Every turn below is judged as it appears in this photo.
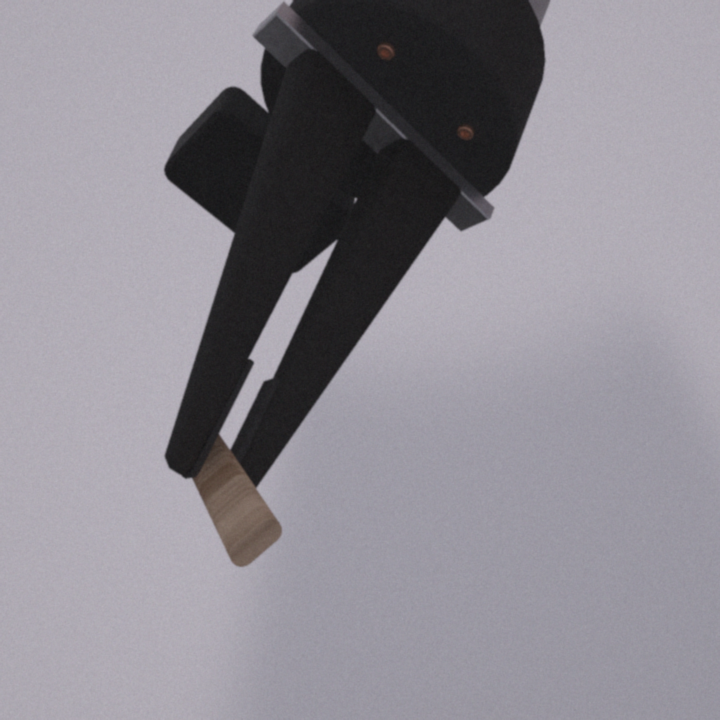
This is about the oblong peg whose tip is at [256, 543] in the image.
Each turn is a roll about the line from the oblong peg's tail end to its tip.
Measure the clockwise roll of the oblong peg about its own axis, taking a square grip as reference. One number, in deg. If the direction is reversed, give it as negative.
15

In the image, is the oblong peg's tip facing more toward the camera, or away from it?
Toward

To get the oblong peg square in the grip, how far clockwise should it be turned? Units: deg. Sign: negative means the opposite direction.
-15
